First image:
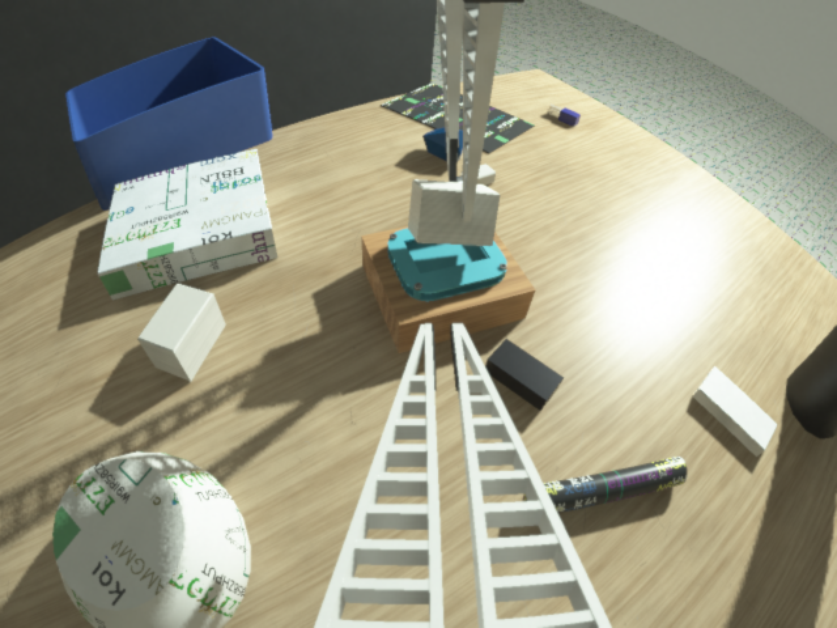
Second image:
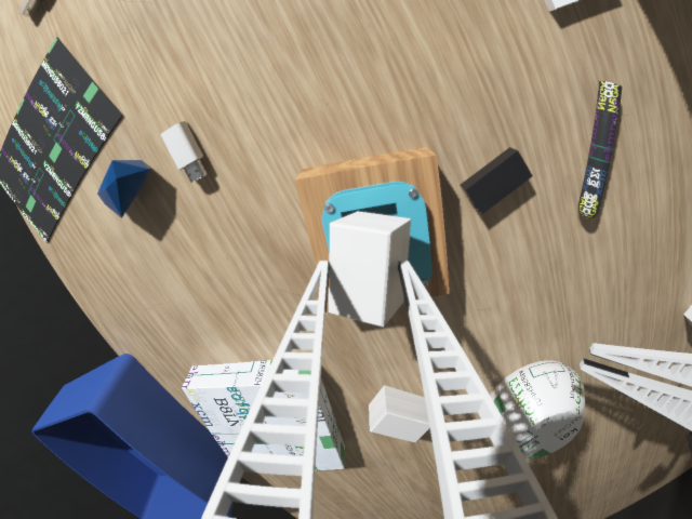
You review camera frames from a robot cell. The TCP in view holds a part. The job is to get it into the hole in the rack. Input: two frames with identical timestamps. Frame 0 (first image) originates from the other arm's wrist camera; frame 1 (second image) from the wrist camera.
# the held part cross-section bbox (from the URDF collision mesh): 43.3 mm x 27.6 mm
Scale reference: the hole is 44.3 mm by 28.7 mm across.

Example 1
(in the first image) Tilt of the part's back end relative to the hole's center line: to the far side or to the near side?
far side
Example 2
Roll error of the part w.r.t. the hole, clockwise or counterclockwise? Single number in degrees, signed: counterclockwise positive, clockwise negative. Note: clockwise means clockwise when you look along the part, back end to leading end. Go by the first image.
-11.1
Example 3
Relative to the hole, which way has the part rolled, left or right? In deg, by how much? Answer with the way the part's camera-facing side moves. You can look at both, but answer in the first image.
11.1 degrees left
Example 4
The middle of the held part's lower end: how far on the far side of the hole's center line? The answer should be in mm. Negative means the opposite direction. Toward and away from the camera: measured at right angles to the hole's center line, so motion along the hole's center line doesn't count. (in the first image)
-2.8
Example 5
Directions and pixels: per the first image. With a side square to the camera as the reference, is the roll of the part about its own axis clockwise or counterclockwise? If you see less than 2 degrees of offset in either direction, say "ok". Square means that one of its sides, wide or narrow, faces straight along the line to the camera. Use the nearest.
counterclockwise
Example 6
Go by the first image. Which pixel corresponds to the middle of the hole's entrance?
(446, 249)
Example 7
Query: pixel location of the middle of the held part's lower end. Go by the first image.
(449, 238)
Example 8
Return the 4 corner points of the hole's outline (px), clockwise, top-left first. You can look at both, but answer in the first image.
(403, 240), (470, 227), (490, 258), (420, 273)
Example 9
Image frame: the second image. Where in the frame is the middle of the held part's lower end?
(381, 256)
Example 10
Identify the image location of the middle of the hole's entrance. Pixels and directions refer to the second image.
(375, 246)
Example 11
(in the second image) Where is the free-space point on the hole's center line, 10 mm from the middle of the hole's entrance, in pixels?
(376, 254)
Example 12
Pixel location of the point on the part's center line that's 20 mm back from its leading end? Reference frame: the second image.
(366, 269)
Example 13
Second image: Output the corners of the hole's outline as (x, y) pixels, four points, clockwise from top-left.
(340, 212), (396, 202), (406, 278), (356, 286)
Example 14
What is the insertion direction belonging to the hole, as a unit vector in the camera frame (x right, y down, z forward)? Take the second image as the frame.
[0.02, -0.43, 0.90]
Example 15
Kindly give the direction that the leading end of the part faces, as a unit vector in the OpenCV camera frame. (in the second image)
[0.45, -0.27, 0.85]
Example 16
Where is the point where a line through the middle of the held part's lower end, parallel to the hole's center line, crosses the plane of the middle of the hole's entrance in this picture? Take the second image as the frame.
(380, 247)
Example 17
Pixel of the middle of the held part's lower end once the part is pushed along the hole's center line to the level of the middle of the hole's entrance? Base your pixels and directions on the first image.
(447, 252)
